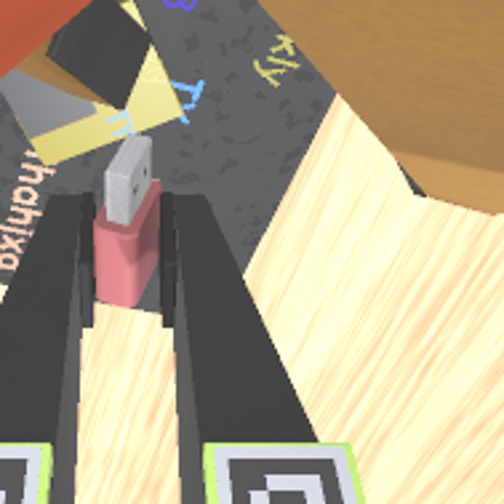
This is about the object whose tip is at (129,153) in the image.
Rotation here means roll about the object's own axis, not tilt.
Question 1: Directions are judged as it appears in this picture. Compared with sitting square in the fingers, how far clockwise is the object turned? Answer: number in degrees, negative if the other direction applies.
20
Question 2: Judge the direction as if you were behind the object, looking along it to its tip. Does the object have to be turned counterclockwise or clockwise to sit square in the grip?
Clockwise
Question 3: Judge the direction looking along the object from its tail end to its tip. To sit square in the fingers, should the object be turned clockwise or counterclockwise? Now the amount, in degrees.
20° clockwise
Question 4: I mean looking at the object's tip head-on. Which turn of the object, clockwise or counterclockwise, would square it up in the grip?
Counterclockwise
